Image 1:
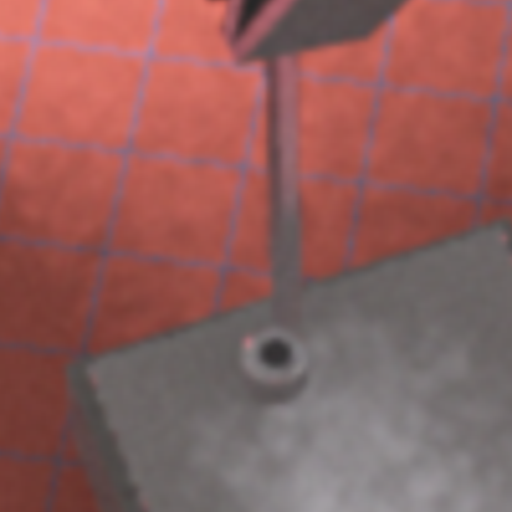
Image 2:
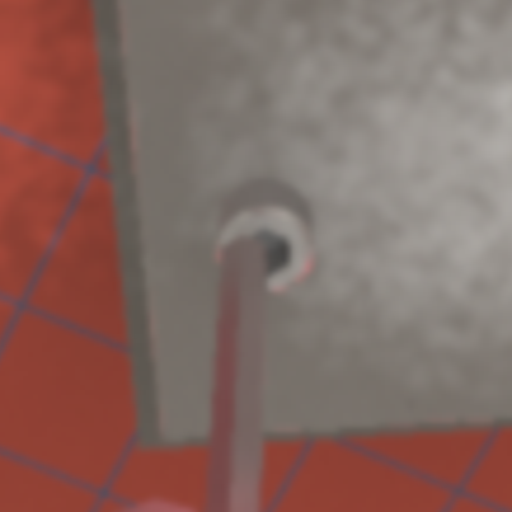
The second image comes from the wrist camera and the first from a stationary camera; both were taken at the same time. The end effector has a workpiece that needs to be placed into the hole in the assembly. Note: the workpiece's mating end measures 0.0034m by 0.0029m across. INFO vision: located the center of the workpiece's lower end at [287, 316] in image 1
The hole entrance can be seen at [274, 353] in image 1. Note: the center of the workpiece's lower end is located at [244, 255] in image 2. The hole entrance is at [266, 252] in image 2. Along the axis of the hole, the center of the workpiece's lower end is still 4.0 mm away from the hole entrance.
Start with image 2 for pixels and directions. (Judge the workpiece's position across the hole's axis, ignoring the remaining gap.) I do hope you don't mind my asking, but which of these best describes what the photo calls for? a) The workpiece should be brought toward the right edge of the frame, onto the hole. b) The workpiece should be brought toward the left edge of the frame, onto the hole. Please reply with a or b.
a
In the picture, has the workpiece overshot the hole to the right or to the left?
It has overshot to the left.
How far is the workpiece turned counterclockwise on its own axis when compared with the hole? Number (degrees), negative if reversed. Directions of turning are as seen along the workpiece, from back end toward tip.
0
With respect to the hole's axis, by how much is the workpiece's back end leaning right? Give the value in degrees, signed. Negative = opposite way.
-1
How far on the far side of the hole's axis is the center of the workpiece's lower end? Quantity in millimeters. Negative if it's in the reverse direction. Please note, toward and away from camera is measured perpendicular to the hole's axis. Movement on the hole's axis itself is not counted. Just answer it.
-1.8
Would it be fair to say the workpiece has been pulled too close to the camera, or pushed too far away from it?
pulled
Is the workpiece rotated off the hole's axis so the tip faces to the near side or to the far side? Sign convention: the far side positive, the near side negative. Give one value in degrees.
0
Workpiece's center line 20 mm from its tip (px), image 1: [284, 207]
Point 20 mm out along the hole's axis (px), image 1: [271, 250]
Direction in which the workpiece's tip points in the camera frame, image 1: [-0.01, 0.59, 0.80]
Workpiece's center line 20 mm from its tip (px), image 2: [238, 402]
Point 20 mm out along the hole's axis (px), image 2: [269, 397]
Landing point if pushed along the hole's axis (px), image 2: [244, 229]
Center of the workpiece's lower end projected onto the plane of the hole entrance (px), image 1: [287, 336]
